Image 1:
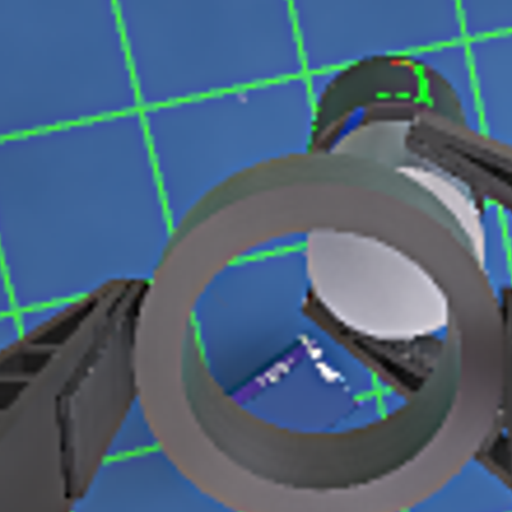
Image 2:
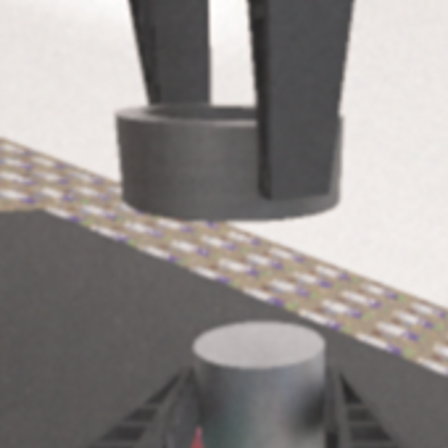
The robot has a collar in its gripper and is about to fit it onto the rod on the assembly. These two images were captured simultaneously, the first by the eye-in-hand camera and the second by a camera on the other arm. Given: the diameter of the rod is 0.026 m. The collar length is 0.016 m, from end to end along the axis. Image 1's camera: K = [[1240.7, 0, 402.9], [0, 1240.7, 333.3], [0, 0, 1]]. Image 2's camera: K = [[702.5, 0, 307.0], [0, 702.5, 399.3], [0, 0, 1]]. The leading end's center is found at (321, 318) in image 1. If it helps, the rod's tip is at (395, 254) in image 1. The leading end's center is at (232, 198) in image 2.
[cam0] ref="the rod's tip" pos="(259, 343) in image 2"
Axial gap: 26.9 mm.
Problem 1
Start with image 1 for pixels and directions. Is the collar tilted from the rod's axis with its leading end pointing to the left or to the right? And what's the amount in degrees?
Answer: 3° left
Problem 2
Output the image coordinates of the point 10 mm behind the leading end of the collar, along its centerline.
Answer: (321, 347)
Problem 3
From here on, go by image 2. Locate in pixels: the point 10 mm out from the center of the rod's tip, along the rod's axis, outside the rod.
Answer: (258, 294)
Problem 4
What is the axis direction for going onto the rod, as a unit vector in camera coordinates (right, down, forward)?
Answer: [0.00, 0.91, 0.42]
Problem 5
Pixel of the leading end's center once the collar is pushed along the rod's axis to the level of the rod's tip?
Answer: (238, 329)
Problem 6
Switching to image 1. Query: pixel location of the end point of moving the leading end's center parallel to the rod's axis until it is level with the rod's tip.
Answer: (329, 254)
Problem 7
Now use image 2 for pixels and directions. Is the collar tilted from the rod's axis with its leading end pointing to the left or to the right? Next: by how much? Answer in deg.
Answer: 1° left
